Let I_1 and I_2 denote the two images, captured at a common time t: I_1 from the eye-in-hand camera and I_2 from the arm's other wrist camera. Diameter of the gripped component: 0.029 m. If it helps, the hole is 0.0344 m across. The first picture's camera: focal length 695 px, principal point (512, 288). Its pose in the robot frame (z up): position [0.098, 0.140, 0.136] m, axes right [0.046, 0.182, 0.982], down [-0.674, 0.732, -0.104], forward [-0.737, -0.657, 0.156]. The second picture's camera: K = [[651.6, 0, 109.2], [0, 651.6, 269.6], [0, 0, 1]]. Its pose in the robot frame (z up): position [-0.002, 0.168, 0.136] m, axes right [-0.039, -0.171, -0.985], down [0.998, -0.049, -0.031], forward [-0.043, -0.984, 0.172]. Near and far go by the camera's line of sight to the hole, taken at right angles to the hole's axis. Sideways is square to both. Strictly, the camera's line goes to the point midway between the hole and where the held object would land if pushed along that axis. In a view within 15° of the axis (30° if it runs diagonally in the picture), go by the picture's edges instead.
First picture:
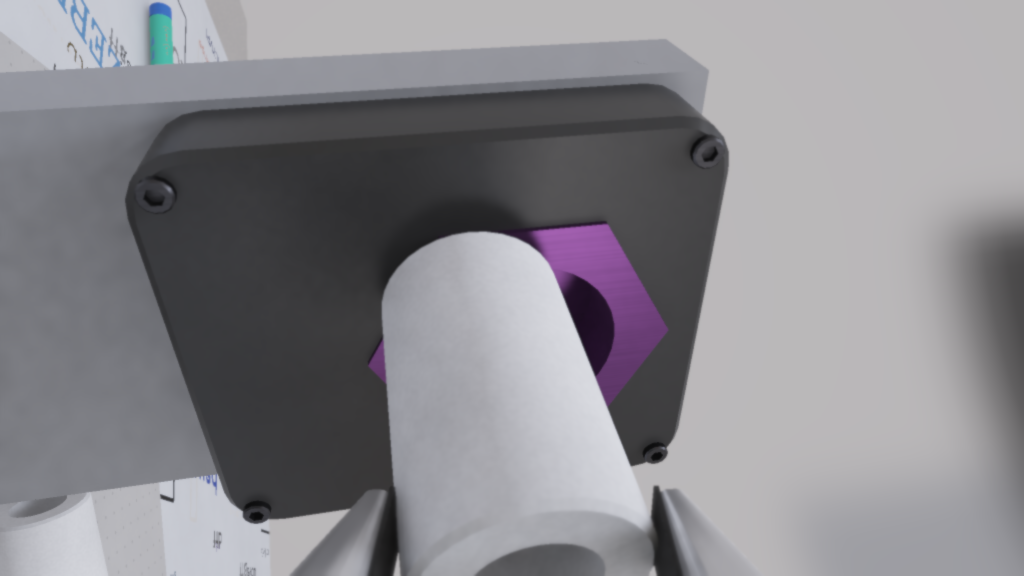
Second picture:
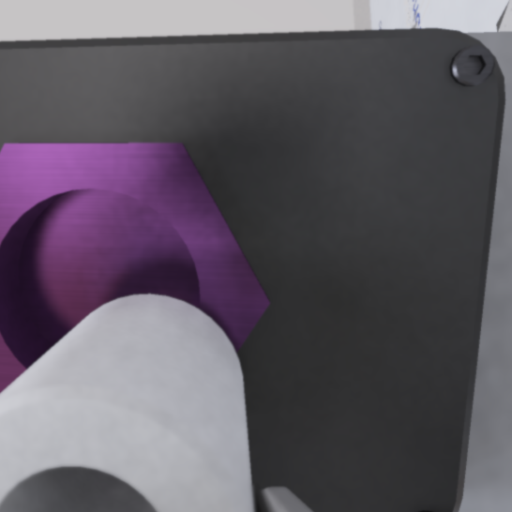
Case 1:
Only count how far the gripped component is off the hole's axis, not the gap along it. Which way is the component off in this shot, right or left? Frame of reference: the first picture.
It's off to the left.

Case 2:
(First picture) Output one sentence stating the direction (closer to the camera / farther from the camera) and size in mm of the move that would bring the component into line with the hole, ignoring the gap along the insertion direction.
Move it 15 mm farther from the camera.

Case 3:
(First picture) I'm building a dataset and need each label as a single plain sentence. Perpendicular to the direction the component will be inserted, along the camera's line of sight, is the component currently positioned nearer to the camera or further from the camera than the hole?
It is positioned nearer to the camera.

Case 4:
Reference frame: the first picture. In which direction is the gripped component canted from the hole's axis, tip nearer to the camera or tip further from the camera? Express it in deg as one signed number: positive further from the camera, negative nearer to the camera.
-4
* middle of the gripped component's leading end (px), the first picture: (471, 306)
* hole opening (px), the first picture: (523, 347)
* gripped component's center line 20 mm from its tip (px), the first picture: (491, 394)
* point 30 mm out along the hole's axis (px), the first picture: (564, 475)
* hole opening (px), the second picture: (92, 296)
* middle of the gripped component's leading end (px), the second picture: (148, 385)
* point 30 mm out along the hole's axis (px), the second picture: (40, 353)
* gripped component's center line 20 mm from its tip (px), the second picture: (129, 432)
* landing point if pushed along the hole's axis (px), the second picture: (151, 377)
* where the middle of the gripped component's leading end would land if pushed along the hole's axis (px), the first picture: (468, 293)

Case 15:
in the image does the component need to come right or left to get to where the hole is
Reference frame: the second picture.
left
